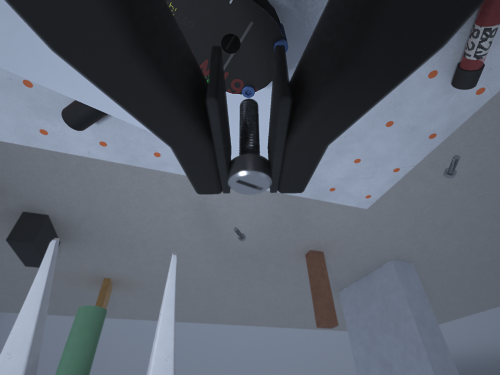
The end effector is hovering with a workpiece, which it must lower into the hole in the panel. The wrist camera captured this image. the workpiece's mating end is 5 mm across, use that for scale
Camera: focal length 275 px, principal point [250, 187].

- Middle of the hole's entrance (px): [230, 43]
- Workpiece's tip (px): [249, 105]
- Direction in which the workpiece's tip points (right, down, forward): [-0.01, -0.86, 0.51]
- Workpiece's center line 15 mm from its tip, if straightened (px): [250, 144]
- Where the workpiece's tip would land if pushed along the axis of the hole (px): [247, 45]
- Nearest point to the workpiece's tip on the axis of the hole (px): [227, 103]
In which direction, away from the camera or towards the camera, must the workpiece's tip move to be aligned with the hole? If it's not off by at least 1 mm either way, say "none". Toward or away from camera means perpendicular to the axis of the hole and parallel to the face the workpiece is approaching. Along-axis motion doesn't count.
none
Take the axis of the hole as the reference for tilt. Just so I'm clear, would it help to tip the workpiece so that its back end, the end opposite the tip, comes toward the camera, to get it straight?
Yes
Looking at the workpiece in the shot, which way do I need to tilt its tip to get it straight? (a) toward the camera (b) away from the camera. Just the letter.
b
